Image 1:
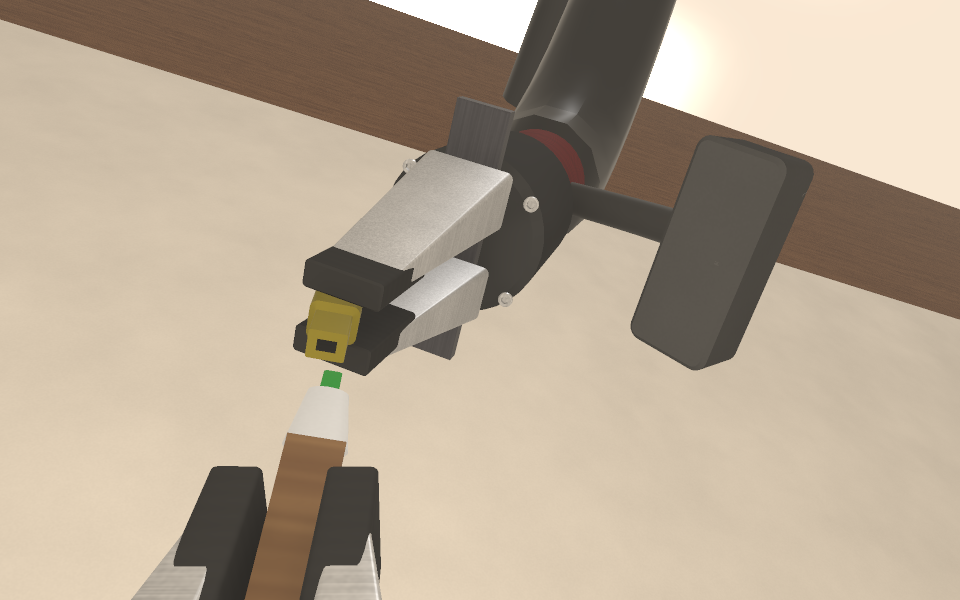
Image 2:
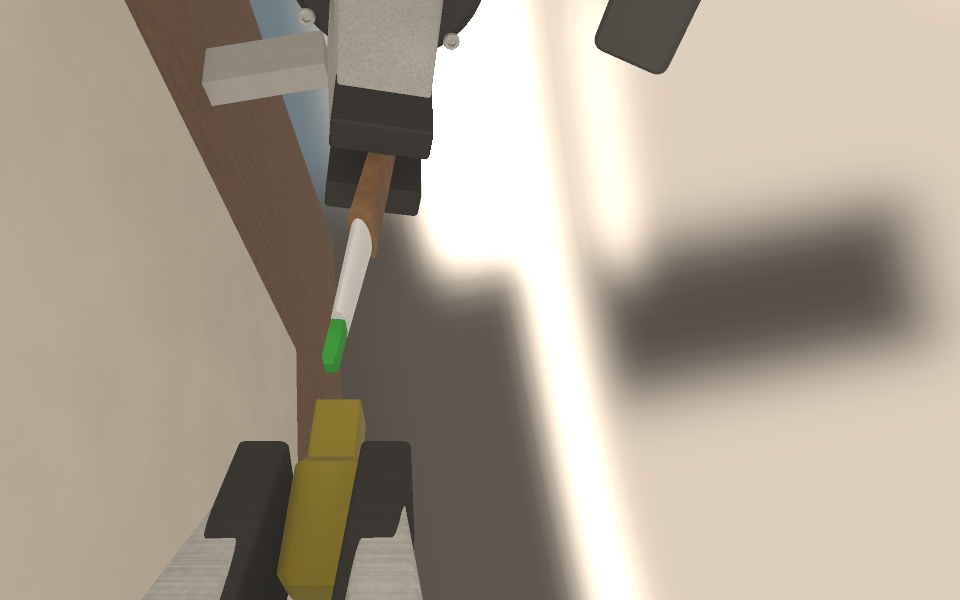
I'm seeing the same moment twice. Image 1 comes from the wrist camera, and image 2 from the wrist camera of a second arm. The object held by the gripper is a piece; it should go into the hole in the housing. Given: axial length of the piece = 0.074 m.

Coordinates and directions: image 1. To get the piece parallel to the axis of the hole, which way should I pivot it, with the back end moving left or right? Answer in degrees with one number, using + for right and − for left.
0

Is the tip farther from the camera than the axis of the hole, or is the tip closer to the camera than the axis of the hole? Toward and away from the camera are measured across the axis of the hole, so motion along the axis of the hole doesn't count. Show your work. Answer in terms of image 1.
Image 1: tip at (333,374), hole at (326,346)
Image 2: tip at (329,368), hole at (341,413)
Let g be the gap along the axis, d the offset away from image 1's camera, and s the offset to the right in image 1
s ≈ 2.8 mm
In image 1 it looks 5.1 mm out along the axis: 0.48 g + 0.88 d - 0.02 s = 5.1
In image 2 it looks 6.9 mm out along the axis: 0.86 g - 0.13 d + 0.49 s = 6.9
Solving: g = 6.8 mm, d = 2.2 mm
Answer: Farther

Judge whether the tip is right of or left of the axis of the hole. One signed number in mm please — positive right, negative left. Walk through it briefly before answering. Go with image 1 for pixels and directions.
Tip at (333,374), hole at (326,346)
Gap along the axis ≈ 6.7 mm
Pushed straight in, it lands at (337,358)
Its miss has a component of 13.4 px right
Scale that way ≈ 4.82 px/mm
Offset = 13.4 / 4.82 = 2.8 mm
Answer: 2.8

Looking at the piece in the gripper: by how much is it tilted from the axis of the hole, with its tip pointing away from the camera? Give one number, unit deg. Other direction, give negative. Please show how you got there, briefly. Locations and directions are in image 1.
If it were straight, the piece would be seen about 31° from end-on
It's seen about 26° from end-on
Its back end leans 31 - 26 = 5° closer to the camera, so its tip points farther from the camera
Answer: 5

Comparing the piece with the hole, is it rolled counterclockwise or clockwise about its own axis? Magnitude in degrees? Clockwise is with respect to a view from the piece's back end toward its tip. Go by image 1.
Clockwise, 1°

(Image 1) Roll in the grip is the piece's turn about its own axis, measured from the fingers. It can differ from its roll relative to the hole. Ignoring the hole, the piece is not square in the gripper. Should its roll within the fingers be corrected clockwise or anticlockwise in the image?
Anticlockwise
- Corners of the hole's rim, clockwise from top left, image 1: (317,338), (337,342), (335,353), (315,350)
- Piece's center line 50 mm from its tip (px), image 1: (295,529)
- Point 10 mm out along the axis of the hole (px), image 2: (348,360)
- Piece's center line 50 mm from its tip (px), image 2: (380,164)
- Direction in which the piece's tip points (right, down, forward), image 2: [-0.08, 0.77, -0.63]
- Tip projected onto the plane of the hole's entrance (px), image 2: (323,404)

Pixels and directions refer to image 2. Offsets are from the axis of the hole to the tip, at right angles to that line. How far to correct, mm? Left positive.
-2.9 mm
